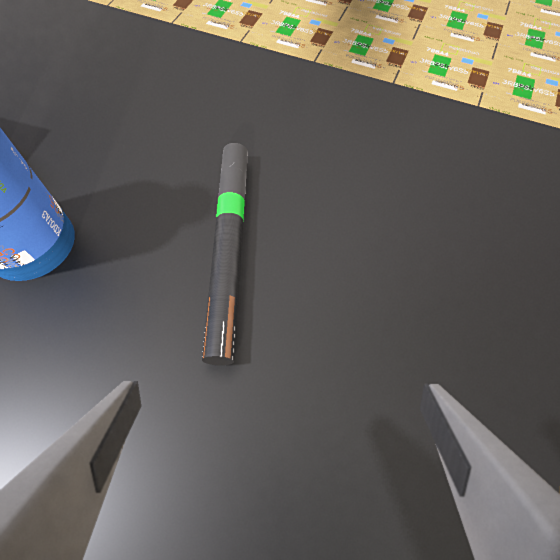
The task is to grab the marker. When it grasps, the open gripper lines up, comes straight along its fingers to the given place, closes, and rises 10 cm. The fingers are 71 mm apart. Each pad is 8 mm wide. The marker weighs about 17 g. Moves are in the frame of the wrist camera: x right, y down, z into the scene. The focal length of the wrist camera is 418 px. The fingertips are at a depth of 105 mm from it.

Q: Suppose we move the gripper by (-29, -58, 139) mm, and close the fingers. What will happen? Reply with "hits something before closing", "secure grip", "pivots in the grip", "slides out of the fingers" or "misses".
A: secure grip
